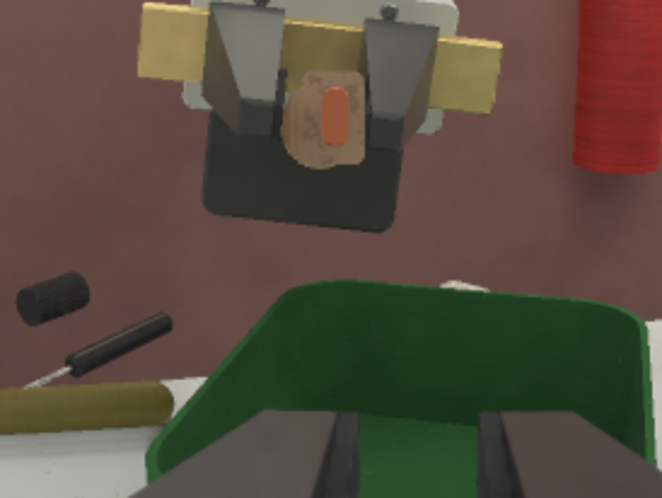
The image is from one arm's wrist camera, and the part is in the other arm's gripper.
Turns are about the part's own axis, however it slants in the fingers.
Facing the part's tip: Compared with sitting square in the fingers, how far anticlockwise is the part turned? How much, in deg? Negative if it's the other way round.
6
